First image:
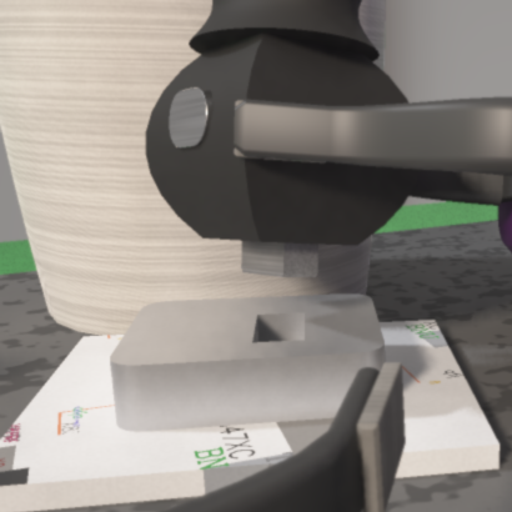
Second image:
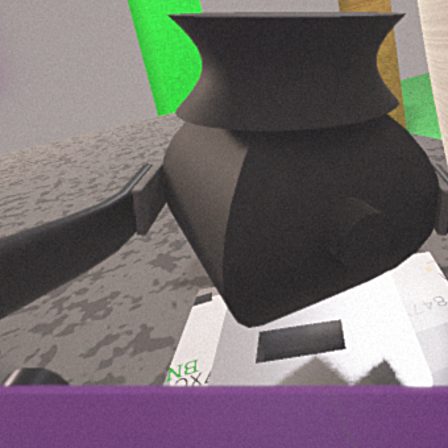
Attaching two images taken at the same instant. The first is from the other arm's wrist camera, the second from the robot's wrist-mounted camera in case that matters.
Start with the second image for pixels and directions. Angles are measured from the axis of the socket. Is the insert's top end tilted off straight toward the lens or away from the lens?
Toward the lens, 6 degrees.
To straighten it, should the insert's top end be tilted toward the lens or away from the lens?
Away from the lens, 6 degrees.
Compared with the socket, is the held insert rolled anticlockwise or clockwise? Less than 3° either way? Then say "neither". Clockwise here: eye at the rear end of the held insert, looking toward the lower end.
anticlockwise
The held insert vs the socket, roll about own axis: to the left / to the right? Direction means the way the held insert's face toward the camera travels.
right
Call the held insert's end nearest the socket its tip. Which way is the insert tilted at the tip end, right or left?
Left
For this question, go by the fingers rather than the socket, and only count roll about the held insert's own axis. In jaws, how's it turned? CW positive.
-30°
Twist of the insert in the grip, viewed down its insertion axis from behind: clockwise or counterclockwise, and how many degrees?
Counterclockwise 30°
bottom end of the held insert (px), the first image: [278, 274]
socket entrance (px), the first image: [279, 326]
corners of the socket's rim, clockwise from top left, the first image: [257, 314], [304, 312], [304, 340], [252, 342]
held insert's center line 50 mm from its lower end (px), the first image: [284, 61]
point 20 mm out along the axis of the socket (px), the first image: [275, 245]
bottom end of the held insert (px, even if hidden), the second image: [292, 299]
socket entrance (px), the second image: [300, 340]
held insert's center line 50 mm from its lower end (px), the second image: [292, 112]
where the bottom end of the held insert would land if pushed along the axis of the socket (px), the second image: [301, 340]
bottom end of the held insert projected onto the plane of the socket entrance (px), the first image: [281, 326]
